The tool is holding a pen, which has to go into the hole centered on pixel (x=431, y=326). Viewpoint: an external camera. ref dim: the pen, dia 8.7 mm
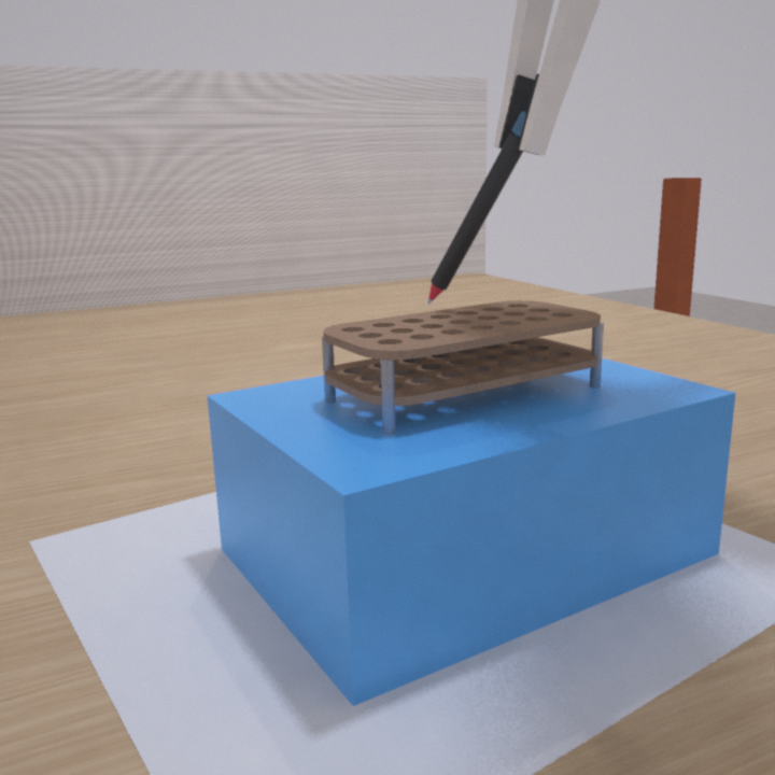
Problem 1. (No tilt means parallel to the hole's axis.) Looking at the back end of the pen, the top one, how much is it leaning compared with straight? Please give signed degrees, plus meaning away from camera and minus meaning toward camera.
-18°
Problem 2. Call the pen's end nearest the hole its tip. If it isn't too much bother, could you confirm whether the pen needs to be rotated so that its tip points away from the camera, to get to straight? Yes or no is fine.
No
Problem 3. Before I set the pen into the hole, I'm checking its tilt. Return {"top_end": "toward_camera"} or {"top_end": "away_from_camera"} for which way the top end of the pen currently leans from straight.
{"top_end": "toward_camera"}
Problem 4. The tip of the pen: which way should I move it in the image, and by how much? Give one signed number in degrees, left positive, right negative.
-27°
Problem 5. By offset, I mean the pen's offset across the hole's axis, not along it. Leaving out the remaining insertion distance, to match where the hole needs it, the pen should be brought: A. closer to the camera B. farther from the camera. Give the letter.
A
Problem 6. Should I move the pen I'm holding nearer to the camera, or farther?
I should move it nearer.
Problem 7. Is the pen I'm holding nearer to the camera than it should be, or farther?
It's farther than it should be.
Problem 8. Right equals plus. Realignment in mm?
1.4 mm
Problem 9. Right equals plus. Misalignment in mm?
-1.4 mm
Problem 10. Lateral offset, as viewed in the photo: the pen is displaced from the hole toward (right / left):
Left
